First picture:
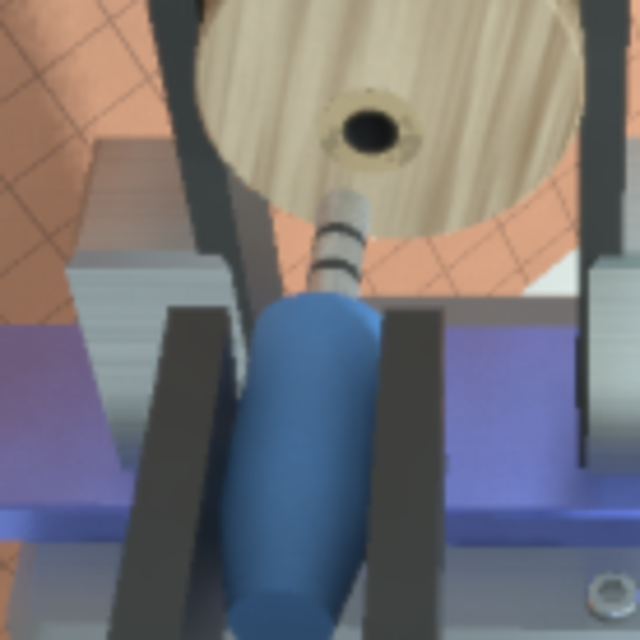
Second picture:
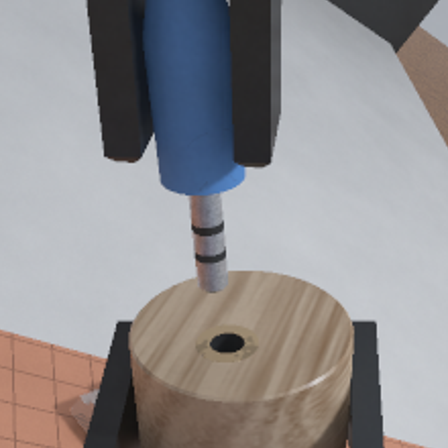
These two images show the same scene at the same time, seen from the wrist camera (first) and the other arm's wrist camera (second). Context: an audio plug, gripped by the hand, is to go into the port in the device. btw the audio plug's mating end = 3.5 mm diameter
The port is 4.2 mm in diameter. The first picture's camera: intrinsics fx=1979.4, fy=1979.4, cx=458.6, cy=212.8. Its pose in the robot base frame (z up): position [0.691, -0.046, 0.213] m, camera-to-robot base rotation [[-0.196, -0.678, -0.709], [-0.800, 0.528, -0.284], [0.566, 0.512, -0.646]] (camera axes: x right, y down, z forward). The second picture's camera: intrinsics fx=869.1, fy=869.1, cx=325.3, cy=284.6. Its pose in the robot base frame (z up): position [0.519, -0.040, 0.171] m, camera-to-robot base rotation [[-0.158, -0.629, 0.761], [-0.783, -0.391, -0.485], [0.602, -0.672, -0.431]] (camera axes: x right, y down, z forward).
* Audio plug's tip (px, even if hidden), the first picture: [345, 203]
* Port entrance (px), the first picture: [370, 131]
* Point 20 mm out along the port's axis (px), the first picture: [355, 321]
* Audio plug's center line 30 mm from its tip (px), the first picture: [294, 538]
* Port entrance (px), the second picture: [227, 343]
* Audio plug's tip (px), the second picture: [213, 287]
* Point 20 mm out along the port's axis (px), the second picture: [221, 193]
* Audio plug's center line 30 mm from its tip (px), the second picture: [188, 25]
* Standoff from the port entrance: 8.0 mm
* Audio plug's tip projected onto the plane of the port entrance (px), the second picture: [216, 343]
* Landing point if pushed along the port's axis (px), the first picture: [351, 132]
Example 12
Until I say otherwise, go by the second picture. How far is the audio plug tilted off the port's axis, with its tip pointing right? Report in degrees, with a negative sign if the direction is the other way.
2
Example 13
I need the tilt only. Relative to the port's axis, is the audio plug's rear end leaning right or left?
Left
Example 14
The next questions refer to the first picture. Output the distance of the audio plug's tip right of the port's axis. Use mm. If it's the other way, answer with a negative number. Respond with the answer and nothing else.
-1.3
